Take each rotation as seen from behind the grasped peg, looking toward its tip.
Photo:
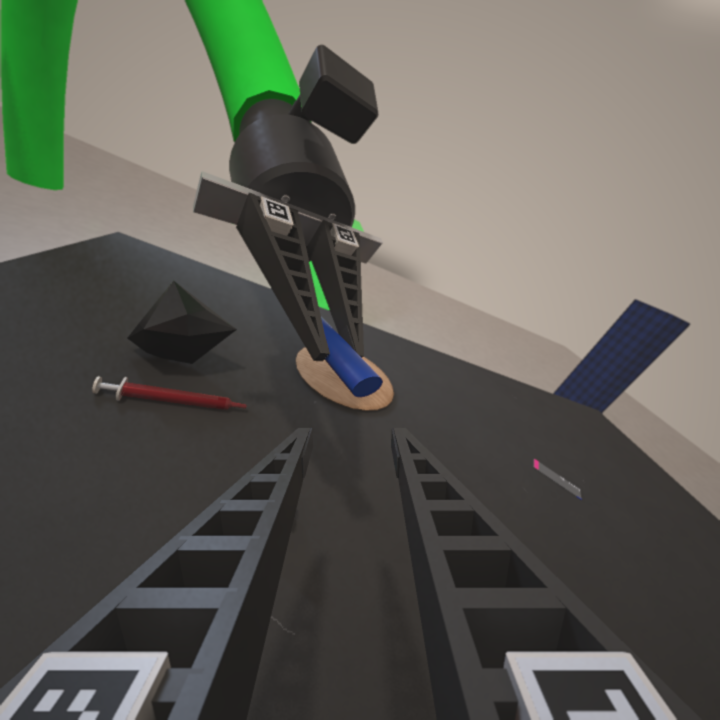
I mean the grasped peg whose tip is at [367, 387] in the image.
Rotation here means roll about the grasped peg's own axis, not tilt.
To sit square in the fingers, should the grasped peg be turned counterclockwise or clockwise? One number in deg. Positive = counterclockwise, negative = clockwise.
17
